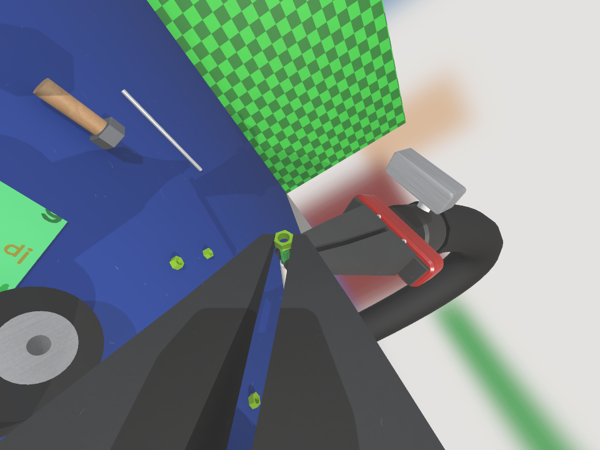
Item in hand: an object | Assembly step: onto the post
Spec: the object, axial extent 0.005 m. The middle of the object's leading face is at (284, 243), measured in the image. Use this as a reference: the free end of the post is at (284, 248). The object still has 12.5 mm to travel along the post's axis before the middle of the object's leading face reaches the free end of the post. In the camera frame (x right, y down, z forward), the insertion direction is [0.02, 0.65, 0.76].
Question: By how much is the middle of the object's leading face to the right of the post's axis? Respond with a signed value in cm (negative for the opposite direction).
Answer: 0.03

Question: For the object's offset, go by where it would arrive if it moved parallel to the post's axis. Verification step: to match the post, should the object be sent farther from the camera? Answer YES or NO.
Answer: YES

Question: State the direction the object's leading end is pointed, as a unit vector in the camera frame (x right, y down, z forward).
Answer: [0.02, 0.65, 0.76]

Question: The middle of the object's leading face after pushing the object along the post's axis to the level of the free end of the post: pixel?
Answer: (285, 256)
